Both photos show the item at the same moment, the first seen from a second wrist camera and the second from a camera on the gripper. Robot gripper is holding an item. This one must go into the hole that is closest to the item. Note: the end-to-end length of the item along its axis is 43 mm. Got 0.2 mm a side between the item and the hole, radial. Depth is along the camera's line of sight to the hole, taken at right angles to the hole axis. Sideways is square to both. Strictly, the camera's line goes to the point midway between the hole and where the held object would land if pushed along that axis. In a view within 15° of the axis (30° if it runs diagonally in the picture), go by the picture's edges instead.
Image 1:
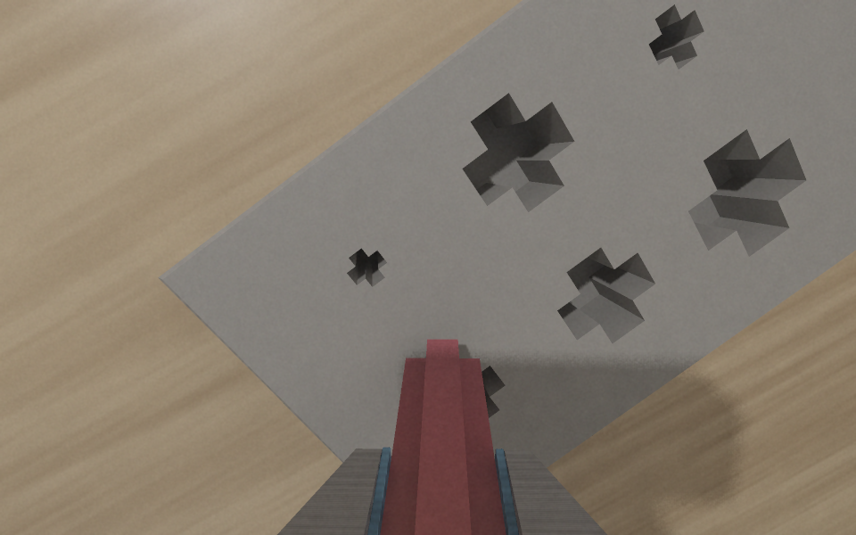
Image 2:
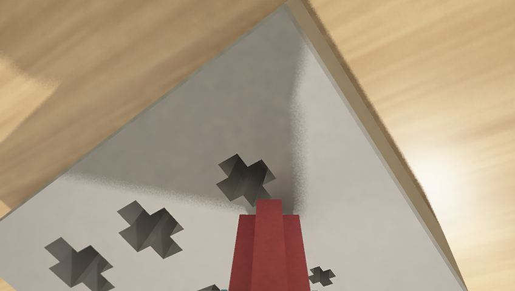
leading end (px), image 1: (442, 370)
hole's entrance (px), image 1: (470, 395)
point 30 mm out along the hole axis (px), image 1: (514, 499)
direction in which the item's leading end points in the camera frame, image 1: [0.03, -0.36, 0.93]
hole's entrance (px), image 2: (245, 181)
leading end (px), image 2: (269, 224)
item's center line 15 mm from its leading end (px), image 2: (269, 265)
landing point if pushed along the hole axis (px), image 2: (272, 212)
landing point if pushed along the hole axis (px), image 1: (438, 360)
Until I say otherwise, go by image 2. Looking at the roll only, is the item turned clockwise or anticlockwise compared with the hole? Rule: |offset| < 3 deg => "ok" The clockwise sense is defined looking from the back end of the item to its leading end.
clockwise
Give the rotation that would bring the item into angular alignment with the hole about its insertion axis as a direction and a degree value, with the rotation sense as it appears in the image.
anticlockwise 35 deg
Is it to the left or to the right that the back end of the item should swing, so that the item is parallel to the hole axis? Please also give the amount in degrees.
left, 7 deg
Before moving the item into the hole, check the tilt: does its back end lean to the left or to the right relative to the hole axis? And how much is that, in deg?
right, 7 deg
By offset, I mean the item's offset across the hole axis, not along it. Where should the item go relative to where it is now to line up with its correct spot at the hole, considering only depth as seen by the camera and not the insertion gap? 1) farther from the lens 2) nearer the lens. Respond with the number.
2
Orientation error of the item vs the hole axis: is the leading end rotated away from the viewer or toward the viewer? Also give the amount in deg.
away, 9 deg
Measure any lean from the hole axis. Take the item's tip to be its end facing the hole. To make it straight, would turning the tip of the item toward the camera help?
Yes
